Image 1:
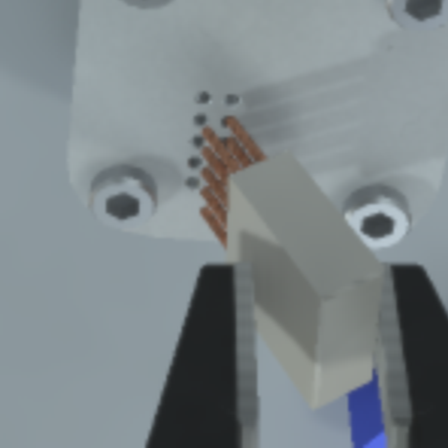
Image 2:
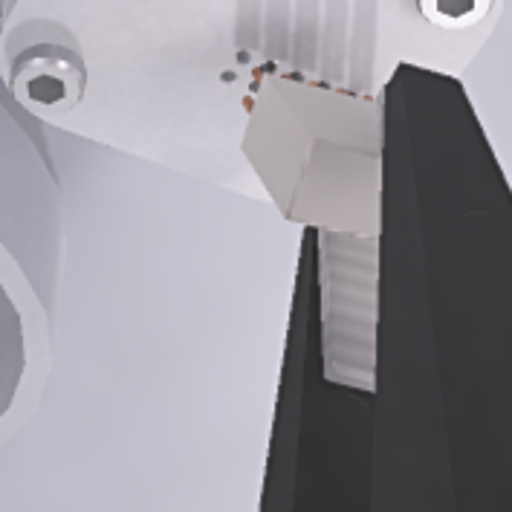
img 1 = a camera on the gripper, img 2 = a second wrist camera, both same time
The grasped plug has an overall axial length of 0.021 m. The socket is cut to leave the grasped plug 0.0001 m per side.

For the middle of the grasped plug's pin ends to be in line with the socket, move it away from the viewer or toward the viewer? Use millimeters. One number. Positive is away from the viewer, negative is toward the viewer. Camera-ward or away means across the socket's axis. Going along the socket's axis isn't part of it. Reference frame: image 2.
-0.2

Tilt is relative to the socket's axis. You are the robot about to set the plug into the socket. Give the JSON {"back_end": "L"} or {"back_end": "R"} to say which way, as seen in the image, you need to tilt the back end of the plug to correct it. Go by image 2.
{"back_end": "L"}

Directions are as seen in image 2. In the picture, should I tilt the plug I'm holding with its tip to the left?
No

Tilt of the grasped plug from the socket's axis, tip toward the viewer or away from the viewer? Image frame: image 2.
Away

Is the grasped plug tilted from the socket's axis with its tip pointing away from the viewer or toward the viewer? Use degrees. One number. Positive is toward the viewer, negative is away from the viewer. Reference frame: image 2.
-26

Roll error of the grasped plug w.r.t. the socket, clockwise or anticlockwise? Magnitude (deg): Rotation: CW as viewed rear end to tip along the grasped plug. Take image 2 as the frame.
Anticlockwise, 6°

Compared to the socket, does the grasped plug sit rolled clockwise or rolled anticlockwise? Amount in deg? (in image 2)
Anticlockwise, 6°
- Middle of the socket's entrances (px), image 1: (212, 142)
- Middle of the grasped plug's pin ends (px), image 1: (217, 165)
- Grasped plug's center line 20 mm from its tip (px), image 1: (339, 329)
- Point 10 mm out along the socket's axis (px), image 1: (212, 225)
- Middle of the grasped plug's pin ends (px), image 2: (307, 101)
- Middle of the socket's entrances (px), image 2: (289, 88)
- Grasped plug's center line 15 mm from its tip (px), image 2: (359, 167)
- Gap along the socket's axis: 1.3 mm
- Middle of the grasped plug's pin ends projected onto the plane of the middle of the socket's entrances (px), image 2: (307, 89)
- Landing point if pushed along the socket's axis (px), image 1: (216, 155)
